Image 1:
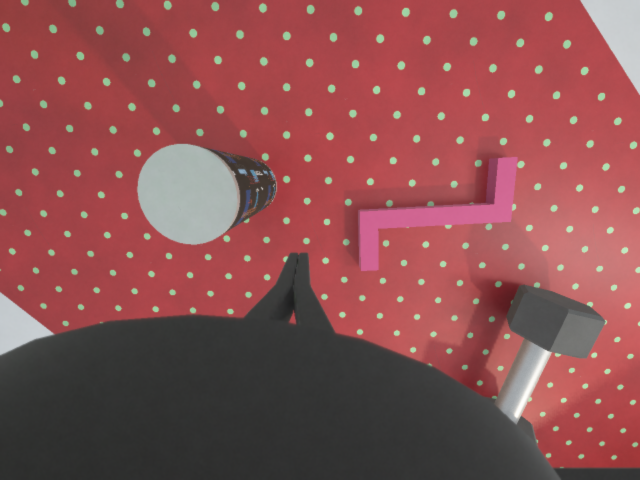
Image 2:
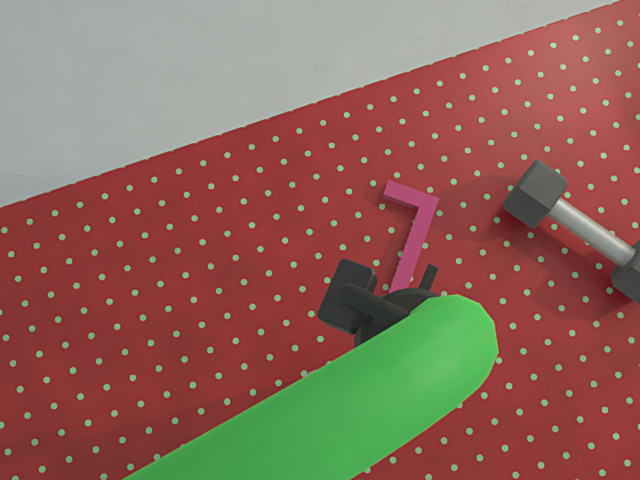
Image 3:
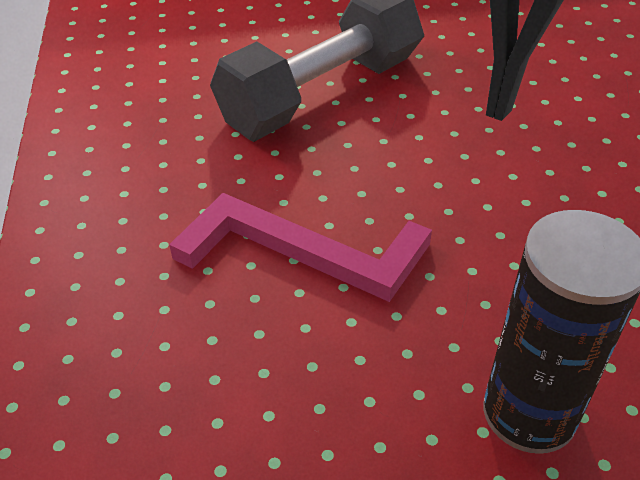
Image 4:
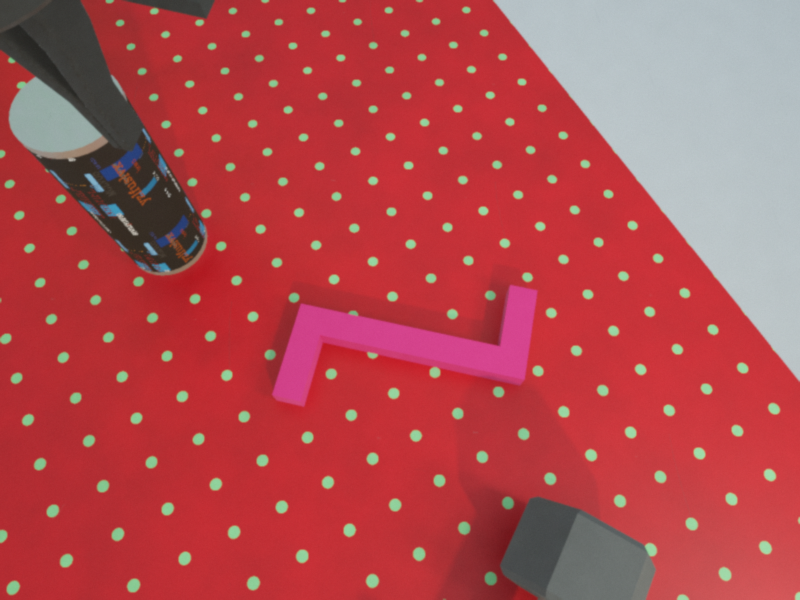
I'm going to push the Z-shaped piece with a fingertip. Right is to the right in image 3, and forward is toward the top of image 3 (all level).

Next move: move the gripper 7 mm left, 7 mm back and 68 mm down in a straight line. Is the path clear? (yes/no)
yes
